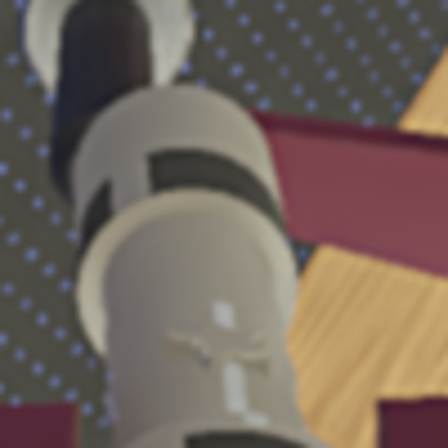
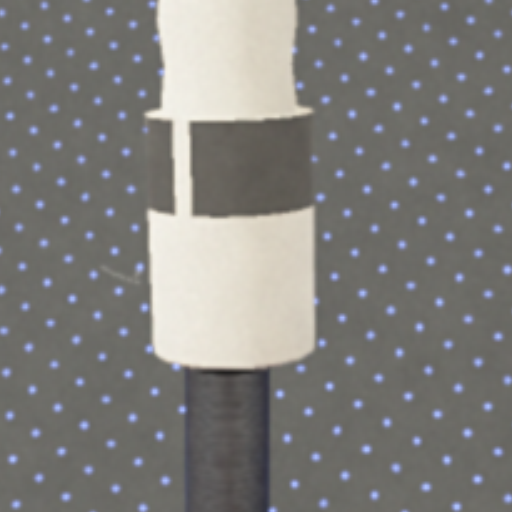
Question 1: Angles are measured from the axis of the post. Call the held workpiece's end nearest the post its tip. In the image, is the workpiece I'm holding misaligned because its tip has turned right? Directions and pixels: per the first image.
No

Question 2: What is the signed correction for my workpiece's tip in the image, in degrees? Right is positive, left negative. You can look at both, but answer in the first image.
2°

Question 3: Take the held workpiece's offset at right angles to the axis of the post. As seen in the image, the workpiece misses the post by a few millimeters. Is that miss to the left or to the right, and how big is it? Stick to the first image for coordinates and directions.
To the right, 4.9 mm

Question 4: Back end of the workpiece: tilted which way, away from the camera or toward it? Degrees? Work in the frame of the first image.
Away from the camera, 2°

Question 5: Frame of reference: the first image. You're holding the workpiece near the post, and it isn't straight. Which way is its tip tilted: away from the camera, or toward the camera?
toward

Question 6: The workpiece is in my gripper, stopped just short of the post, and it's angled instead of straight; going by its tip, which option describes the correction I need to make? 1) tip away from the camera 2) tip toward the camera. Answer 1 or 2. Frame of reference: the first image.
1
